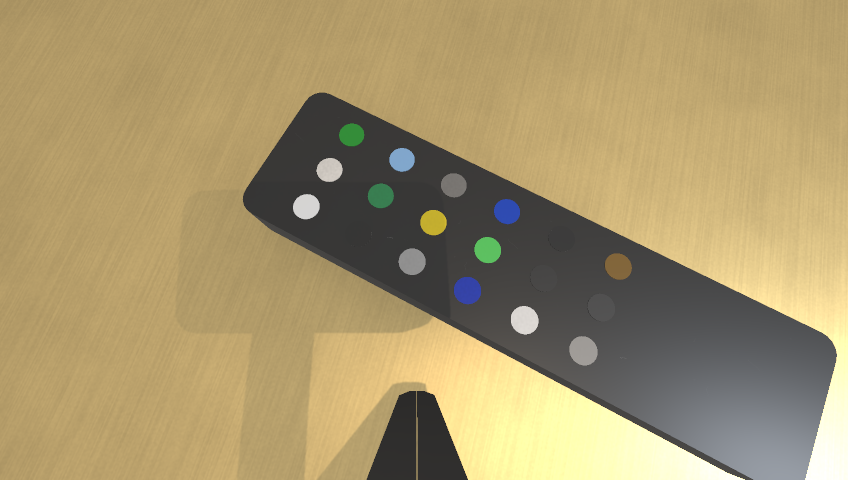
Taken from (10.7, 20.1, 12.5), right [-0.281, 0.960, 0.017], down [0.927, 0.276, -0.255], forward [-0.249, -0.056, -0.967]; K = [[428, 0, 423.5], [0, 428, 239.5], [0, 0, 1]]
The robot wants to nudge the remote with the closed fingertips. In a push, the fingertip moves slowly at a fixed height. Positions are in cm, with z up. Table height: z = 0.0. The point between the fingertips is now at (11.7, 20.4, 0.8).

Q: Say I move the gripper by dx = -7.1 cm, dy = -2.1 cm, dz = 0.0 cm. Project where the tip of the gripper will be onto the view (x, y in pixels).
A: (416, 137)

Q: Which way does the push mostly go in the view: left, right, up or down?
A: up

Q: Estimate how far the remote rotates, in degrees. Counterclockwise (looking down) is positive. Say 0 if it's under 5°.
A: -29

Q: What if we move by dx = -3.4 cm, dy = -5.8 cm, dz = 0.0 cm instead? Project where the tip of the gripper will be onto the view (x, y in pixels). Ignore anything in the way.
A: (255, 216)

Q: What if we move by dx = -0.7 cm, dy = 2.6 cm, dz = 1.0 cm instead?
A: (529, 403)

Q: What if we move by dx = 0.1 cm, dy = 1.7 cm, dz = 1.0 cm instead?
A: (486, 429)

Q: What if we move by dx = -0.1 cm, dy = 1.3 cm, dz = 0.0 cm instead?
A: (465, 405)
